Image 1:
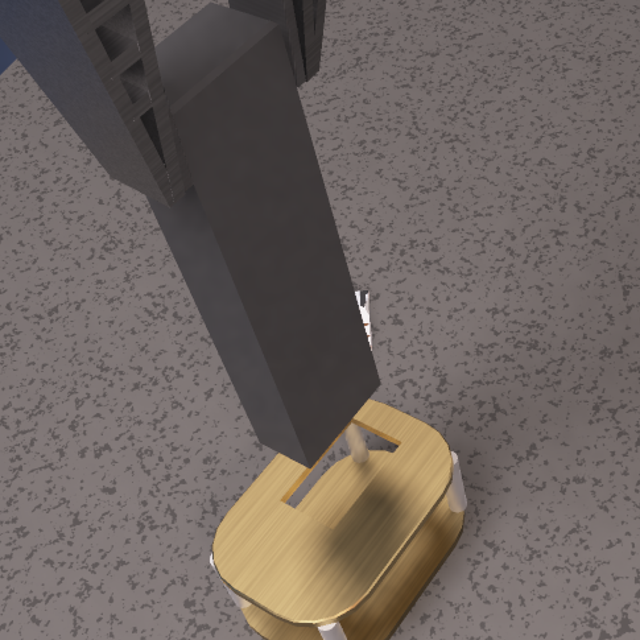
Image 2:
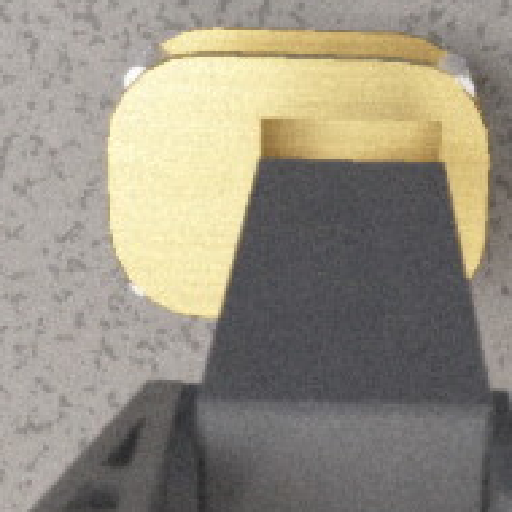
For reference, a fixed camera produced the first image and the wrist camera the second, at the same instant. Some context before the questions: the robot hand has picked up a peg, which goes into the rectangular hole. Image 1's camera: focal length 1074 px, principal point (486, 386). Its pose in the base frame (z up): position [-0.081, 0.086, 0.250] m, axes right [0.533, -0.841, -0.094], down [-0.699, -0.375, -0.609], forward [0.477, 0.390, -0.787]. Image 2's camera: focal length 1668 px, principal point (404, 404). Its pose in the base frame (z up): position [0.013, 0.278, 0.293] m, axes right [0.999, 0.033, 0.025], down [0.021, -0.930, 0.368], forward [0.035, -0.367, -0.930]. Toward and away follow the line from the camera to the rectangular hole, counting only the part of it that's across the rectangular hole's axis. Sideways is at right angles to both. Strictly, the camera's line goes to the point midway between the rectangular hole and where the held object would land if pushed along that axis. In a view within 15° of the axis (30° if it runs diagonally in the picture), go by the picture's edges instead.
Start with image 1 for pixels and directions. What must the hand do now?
It's lined up and straight, so guide it straight in.

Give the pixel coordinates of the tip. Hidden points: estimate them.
(322, 415)

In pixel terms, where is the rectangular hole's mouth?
(341, 470)

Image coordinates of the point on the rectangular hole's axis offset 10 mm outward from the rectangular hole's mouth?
(333, 448)

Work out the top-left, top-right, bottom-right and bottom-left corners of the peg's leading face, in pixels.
(332, 366), (376, 387), (310, 467), (265, 443)

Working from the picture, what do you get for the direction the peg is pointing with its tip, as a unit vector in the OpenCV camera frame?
[0.10, 0.61, 0.79]

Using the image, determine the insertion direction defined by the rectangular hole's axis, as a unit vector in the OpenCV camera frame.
[0.09, 0.61, 0.79]

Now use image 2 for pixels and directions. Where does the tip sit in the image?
(350, 208)

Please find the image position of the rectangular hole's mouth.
(350, 171)

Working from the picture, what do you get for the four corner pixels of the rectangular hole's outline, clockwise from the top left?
(259, 116), (442, 121), (438, 223), (259, 219)

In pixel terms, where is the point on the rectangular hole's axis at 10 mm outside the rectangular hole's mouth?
(349, 186)

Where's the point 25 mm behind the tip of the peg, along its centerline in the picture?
(349, 255)

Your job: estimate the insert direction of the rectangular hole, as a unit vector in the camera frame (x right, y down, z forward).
[-0.02, -0.37, 0.93]

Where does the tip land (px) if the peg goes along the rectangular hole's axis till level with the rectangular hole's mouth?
(351, 170)

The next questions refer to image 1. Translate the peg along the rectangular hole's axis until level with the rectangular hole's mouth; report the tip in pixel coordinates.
(342, 470)
